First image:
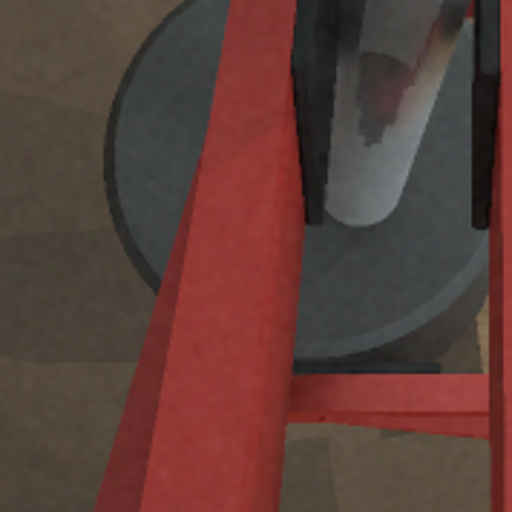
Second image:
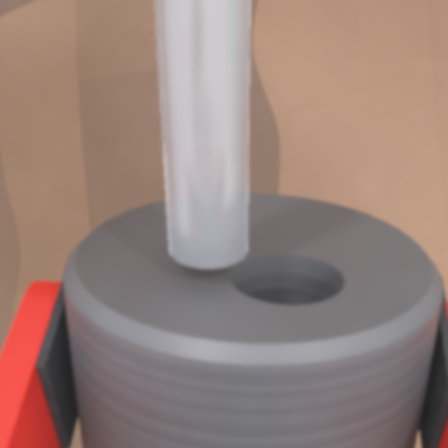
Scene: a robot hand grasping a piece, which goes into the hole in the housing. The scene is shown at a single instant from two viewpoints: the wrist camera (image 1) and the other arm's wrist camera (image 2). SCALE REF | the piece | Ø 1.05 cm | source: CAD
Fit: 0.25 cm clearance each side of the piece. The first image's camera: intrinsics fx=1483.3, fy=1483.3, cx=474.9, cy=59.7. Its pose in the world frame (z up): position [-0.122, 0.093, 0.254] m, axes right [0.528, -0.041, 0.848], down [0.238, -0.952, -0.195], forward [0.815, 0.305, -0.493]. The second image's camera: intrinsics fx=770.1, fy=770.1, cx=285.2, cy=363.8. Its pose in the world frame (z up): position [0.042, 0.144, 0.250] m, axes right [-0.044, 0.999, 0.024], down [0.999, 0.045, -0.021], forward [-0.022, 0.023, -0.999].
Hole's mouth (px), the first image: (368, 109)
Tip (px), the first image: (359, 184)
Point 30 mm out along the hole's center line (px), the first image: (357, 34)
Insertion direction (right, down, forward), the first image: [-0.03, 0.31, 0.95]
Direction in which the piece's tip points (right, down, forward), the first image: [-0.13, 0.30, 0.95]
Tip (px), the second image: (208, 248)
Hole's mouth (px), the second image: (287, 278)
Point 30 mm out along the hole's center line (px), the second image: (300, 40)
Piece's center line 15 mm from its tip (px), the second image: (206, 140)
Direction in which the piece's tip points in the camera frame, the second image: [-0.04, 0.79, 0.61]
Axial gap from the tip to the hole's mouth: 3.2 mm
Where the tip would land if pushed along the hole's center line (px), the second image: (208, 270)
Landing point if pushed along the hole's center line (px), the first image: (360, 190)
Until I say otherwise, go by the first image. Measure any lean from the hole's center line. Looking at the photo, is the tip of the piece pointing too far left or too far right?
It's pointing too far left.
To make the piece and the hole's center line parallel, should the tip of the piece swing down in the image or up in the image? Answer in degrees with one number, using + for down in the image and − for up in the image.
0
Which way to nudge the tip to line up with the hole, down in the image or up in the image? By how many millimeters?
10.8 mm up
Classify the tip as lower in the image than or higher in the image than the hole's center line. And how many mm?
10.8 mm lower
